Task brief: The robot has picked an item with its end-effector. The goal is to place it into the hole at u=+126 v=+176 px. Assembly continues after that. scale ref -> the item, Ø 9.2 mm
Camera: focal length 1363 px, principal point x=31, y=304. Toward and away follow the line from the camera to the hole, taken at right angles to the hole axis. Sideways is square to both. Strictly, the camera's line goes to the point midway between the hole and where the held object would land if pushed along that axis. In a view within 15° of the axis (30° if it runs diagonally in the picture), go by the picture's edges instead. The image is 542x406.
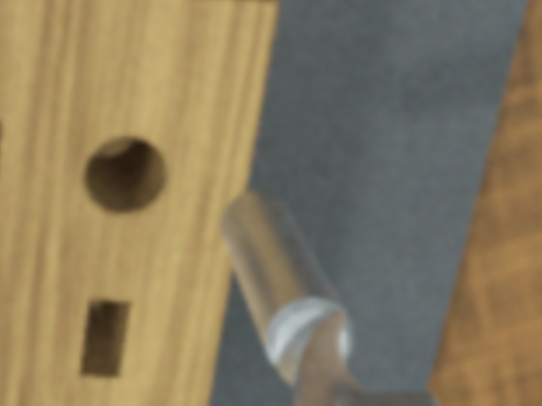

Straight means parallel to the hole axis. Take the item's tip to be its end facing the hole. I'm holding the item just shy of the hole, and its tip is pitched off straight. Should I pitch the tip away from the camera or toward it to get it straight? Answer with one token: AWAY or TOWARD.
TOWARD
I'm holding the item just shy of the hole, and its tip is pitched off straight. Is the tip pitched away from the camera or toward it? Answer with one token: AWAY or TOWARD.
AWAY
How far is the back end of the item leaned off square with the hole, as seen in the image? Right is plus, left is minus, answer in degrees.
-2°
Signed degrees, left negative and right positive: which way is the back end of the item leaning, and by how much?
-2°
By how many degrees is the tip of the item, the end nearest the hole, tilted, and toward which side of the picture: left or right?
2° to the right
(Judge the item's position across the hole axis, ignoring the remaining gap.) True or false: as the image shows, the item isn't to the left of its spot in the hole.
True
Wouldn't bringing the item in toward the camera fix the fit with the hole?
Yes
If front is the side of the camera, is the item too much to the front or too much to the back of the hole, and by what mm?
Too much to the back, 11 mm.
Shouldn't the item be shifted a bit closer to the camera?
Yes
